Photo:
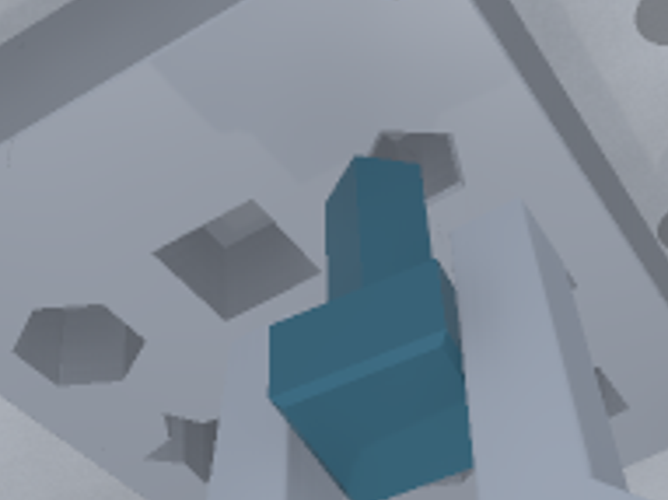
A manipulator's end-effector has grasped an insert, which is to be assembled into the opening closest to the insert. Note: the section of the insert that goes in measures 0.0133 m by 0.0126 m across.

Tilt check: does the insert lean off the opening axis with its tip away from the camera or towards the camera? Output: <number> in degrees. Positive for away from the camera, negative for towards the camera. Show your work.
Tip at (379, 196)
30 mm back along its center line: (392, 357)
If it were straight, that would be at (404, 373)
The difference has a component of 16.7 px towards the camera
At about 6.08 px/mm, that's 16.7 / 6.08 = 2.7 mm
Its tail end leans asin(2.7 / 30) = 5° that way, so its tip points away from the camera
Final answer: 5
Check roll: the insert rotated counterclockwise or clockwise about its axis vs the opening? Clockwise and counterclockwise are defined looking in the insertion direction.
clockwise
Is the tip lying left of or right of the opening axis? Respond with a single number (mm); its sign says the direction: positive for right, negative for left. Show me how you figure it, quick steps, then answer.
Tip at (379, 196), opening at (411, 172)
Gap along the axis ≈ 11.8 mm
Pushed straight in, it lands at (371, 138)
Its miss has a component of 34.5 px left
Scale that way ≈ 7.48 px/mm
Offset = 34.5 / 7.48 = 4.6 mm
Final answer: -4.6
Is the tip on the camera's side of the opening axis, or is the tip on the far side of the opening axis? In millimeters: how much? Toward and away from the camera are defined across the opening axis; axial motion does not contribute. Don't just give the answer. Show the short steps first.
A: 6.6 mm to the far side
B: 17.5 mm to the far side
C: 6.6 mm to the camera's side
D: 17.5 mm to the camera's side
Tip at (379, 196), opening at (411, 172)
Gap along the axis ≈ 11.8 mm
Pushed straight in, it lands at (371, 138)
Its miss has a component of 39.0 px towards the camera
Scale that way ≈ 5.92 px/mm
Offset = 39.0 / 5.92 = 6.6 mm
Final answer: C
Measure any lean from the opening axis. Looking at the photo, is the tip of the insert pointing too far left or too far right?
It's pointing too far right.
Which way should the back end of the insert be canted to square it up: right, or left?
It should be canted right.
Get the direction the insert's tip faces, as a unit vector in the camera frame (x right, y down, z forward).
[-0.11, -0.69, 0.71]
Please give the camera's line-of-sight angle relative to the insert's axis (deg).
35 deg
